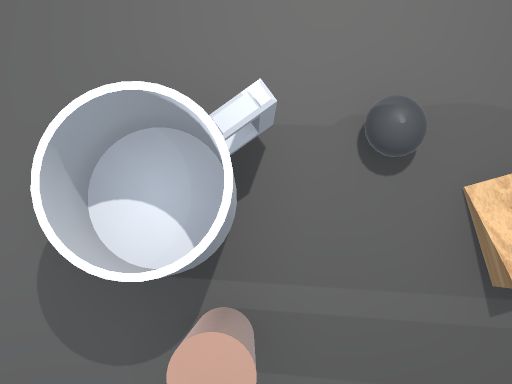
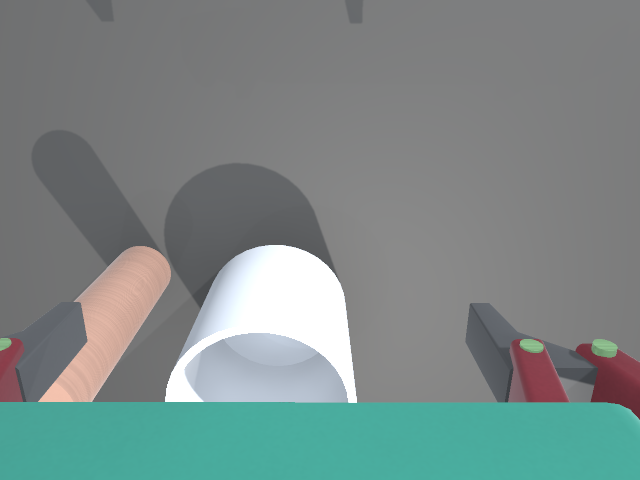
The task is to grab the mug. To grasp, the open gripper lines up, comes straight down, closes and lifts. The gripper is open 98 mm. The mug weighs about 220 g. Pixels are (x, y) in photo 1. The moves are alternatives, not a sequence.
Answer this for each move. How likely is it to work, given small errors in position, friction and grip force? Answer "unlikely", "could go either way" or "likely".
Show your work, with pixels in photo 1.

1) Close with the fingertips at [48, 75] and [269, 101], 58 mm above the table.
Way in: a finger hits the mug at [269, 97].
Answer: unlikely

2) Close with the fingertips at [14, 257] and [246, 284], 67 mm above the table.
Way in: clear.
The fingers overlap it by 21 mm from their tips.
They meet a corner or a slope.
That's too steep for friction to hold.
Answer: unlikely

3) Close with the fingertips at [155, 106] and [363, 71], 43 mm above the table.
Way in: a finger hits the mug at [127, 81].
Answer: unlikely
